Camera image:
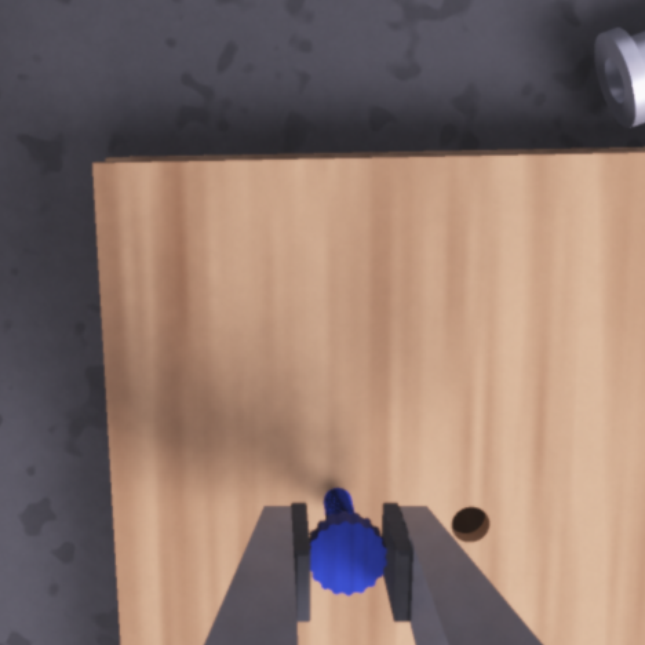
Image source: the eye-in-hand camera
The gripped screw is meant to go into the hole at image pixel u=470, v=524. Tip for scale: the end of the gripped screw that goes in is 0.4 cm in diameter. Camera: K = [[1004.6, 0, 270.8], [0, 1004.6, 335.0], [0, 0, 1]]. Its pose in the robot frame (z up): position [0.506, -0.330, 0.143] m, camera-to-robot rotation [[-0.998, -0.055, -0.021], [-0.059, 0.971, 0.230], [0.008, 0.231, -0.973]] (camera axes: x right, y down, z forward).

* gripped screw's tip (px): [337, 500]
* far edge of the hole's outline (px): [476, 541]
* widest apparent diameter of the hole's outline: 39 px
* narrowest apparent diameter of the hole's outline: 35 px
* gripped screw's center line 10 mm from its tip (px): [342, 531]
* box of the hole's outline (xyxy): [451, 506, 489, 542]
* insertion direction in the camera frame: [-0.01, -0.23, 0.97]
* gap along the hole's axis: 1.0 mm
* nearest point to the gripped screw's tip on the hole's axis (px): [472, 527]
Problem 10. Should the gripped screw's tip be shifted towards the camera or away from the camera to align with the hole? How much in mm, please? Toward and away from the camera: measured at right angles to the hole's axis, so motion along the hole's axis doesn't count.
10.0 mm away
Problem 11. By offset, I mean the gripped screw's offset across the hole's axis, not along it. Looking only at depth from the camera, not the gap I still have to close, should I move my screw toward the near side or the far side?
Toward the far side.
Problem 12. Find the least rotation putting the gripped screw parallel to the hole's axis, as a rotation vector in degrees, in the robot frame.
[0, 0, 0]
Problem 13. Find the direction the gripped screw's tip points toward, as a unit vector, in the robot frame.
[-0.01, 0.00, -1.00]
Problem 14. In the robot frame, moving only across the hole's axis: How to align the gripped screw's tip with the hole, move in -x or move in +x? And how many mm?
18.8 mm -x
